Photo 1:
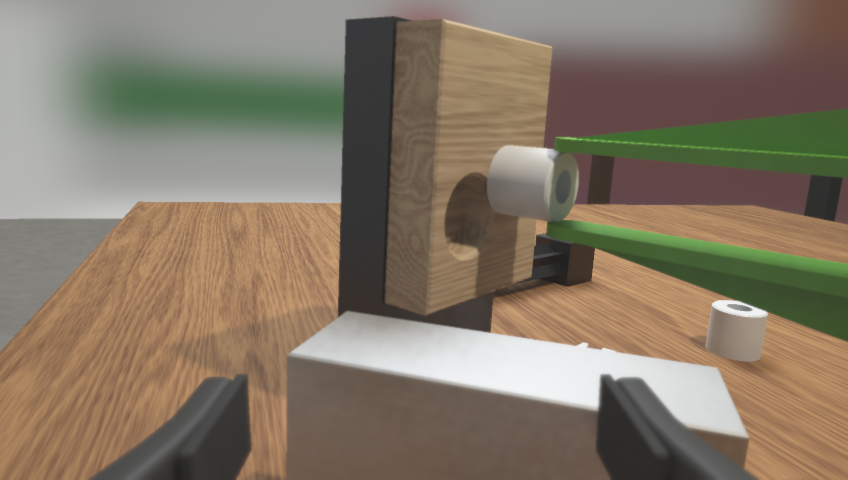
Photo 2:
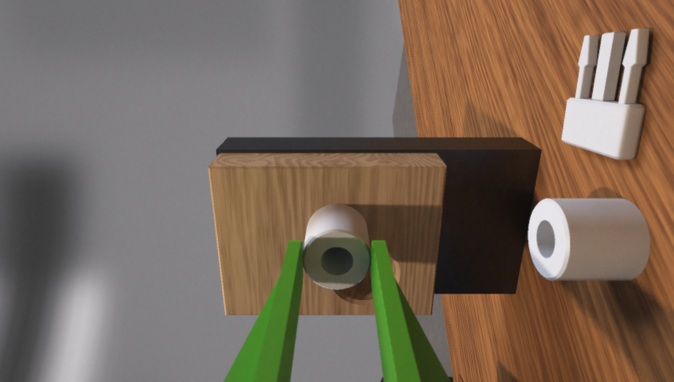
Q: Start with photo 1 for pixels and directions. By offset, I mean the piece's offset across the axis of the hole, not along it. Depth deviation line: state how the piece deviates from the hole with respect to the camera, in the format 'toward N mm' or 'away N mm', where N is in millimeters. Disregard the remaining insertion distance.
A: away 21.2 mm
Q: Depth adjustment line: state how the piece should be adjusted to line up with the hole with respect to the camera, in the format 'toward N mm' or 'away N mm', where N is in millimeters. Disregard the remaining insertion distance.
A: toward 21.2 mm
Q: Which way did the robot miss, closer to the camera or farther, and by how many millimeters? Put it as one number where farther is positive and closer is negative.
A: +21.2 mm
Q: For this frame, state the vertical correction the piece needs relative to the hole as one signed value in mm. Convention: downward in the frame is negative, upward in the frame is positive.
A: -16.9 mm
